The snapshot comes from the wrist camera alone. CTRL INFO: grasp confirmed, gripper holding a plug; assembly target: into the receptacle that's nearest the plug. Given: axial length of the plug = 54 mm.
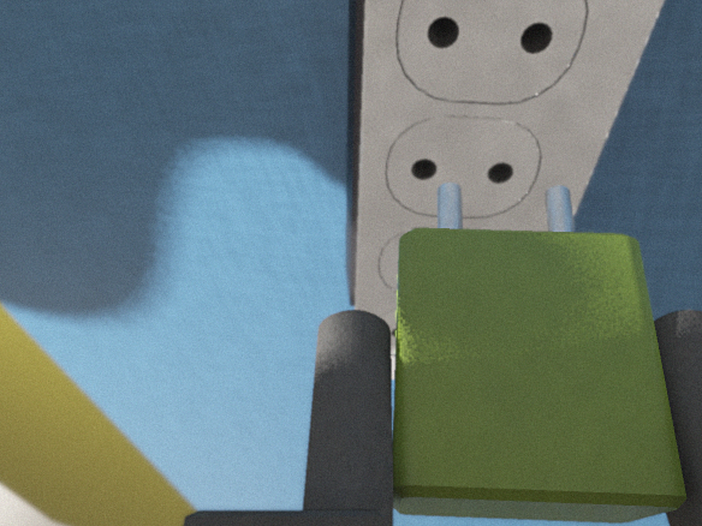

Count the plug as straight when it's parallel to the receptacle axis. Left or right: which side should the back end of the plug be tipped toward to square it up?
Right

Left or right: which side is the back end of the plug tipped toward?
Left

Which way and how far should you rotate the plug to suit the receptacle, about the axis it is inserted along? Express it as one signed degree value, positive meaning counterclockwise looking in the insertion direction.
-3°

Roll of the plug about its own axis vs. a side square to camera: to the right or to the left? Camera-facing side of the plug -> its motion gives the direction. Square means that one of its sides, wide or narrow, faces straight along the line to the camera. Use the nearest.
right

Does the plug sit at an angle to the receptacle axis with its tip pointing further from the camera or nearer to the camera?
nearer

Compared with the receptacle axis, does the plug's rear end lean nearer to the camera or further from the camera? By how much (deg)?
further, 12 degrees

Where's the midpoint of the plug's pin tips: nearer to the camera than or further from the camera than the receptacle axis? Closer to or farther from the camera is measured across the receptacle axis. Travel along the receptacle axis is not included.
further

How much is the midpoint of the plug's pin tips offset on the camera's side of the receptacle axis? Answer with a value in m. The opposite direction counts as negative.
-0.010

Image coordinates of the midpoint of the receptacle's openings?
(489, 35)

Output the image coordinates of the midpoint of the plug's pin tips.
(502, 189)

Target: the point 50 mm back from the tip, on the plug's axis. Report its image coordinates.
(522, 478)

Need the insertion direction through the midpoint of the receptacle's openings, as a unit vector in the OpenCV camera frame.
[0.00, -0.77, 0.63]

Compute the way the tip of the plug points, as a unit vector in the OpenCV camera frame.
[0.04, -0.90, 0.44]

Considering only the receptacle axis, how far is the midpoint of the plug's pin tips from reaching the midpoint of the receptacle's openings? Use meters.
0.035 m

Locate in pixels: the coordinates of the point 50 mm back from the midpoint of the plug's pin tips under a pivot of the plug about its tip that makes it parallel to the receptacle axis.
(557, 451)

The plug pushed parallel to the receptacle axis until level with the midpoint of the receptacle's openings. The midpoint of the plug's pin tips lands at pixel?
(481, 85)

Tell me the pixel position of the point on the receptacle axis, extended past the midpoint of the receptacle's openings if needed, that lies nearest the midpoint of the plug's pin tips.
(515, 137)
